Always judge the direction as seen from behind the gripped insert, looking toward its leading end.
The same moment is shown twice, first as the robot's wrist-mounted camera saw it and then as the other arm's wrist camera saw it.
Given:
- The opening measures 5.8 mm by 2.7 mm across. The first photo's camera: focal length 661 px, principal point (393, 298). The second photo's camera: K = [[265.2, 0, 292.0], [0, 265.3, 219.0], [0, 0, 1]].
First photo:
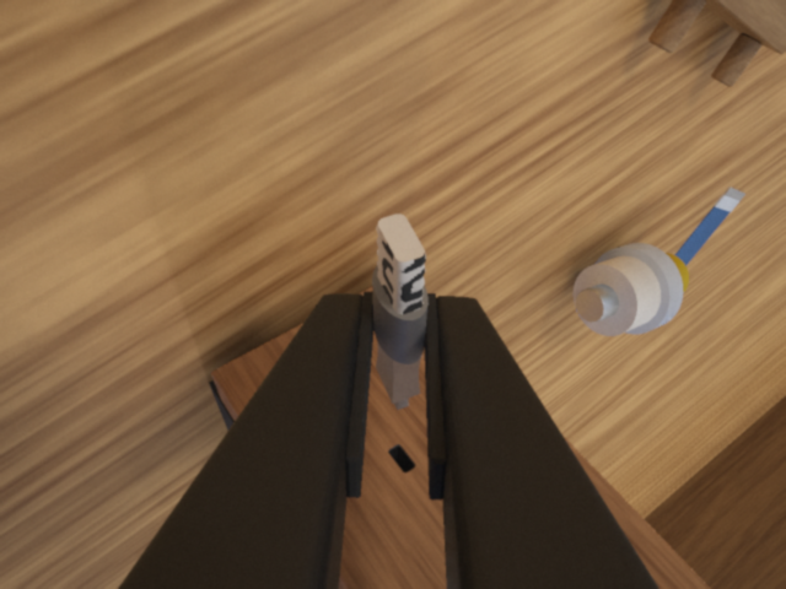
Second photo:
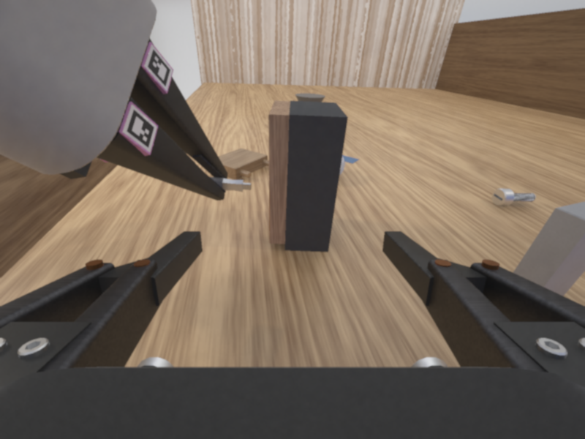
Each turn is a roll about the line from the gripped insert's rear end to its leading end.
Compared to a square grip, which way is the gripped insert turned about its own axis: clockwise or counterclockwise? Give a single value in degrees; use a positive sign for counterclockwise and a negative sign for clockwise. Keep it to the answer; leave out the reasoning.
24
